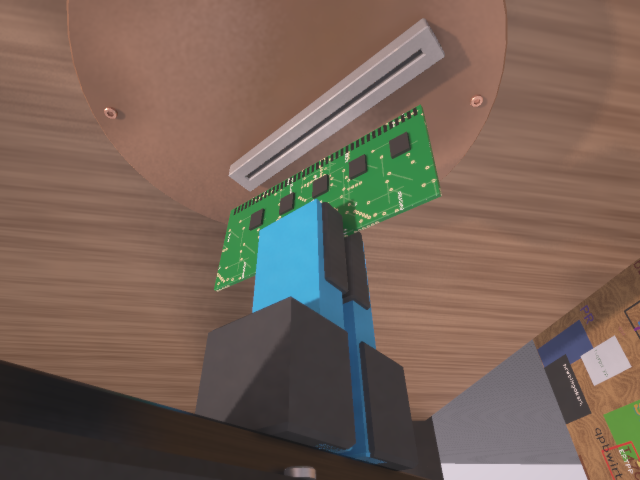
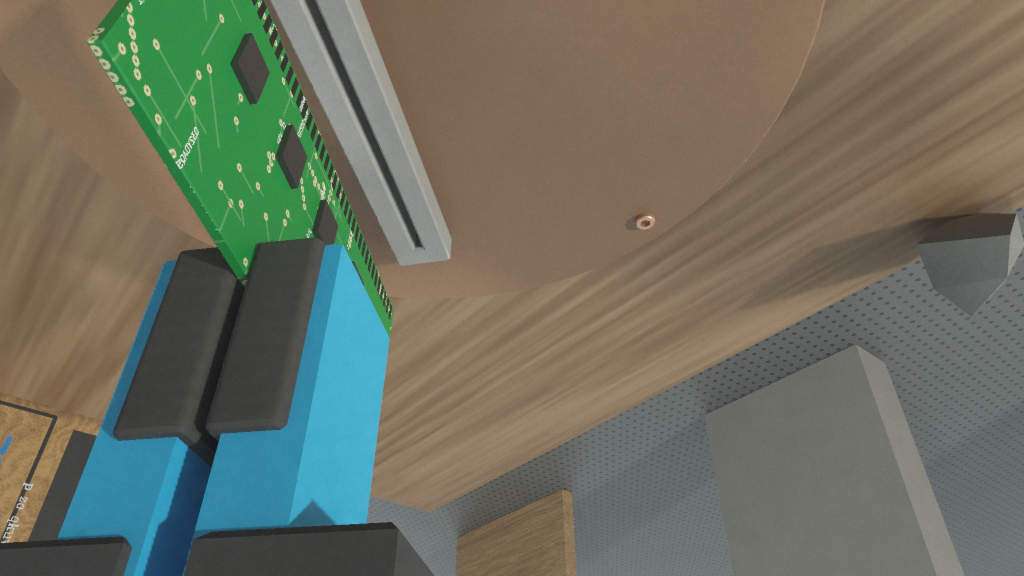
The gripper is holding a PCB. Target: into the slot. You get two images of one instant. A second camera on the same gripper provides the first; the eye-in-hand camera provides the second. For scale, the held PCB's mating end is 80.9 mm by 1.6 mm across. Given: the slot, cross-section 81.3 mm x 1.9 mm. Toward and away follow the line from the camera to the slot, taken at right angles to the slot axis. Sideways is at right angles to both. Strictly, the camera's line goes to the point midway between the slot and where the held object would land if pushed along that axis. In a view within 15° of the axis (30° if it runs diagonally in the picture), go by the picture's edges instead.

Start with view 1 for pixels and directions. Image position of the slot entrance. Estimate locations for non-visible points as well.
(323, 123)
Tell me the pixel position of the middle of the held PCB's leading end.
(313, 166)
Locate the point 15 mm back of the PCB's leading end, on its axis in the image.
(311, 197)
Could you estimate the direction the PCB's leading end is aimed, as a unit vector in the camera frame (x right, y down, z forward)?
[0.03, -0.79, 0.61]
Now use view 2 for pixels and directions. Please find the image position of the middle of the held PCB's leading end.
(323, 152)
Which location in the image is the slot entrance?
(355, 106)
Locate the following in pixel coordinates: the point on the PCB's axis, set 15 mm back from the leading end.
(305, 214)
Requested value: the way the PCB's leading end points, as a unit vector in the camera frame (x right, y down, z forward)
[0.01, -0.75, 0.66]
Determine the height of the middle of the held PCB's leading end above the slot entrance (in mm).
18.6 mm
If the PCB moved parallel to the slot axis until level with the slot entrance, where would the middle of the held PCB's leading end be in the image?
(340, 81)
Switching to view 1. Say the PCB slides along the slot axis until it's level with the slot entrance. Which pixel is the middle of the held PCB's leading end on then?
(312, 133)
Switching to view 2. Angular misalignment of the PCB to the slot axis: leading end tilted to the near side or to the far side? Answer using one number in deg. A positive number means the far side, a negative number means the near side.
3
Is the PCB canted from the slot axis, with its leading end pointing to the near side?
no
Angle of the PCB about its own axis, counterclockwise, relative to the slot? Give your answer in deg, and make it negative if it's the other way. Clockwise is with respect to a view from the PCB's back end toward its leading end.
-3
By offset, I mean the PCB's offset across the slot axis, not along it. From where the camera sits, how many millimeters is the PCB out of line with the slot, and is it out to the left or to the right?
3.5 mm, to the left
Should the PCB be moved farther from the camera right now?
Yes
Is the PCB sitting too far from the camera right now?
No
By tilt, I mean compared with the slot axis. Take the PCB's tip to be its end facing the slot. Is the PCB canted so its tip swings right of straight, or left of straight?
Right
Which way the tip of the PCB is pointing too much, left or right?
It points too much to the right.
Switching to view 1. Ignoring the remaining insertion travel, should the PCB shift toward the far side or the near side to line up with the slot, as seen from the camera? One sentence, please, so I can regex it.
It should shift toward the near side.
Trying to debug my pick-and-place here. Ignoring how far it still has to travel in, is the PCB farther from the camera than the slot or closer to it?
Farther
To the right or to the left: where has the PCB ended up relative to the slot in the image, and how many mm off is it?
To the left, 4.1 mm
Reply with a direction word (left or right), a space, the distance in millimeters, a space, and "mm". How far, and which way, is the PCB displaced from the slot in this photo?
left 4.1 mm
